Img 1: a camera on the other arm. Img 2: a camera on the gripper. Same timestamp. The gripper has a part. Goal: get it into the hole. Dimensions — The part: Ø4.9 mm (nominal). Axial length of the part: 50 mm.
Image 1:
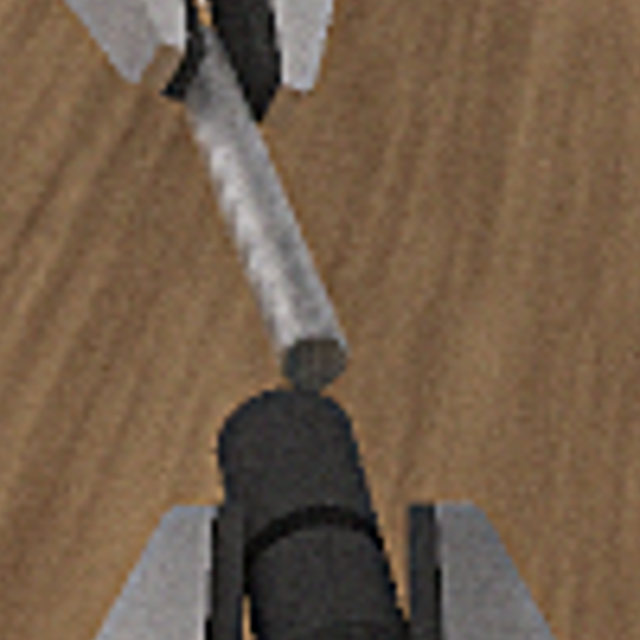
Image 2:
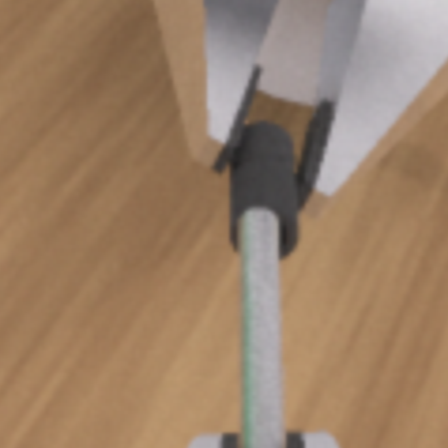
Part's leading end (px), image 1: (315, 362)
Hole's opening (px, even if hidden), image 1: (283, 439)
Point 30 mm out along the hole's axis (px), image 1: (224, 185)
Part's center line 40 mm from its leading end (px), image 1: (212, 100)
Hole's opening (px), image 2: (264, 236)
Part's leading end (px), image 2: (258, 222)
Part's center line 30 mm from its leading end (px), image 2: (261, 396)
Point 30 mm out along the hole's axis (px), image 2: (269, 385)
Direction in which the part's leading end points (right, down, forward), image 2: [-0.02, -0.53, 0.85]
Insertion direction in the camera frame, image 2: [-0.02, -0.43, 0.90]
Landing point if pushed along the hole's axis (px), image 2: (258, 208)
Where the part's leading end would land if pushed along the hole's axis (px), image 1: (322, 392)

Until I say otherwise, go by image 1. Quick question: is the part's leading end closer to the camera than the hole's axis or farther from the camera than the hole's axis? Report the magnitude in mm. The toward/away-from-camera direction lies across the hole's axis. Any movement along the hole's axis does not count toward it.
Closer, 2.9 mm

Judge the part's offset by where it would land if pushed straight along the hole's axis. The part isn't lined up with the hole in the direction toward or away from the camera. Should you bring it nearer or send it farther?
Farther

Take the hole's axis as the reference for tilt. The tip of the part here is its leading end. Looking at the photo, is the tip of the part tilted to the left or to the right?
To the right.

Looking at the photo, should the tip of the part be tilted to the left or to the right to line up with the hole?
To the left.

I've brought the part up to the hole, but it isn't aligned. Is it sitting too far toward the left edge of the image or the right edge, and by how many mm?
The right edge, 3.2 mm

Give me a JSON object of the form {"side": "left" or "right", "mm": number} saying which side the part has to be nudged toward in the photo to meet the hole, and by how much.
{"side": "left", "mm": 3.2}

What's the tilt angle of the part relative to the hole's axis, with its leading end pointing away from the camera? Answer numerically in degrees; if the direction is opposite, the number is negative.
-5.2

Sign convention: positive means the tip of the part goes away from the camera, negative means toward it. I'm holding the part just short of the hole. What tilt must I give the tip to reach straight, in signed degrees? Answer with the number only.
5.2
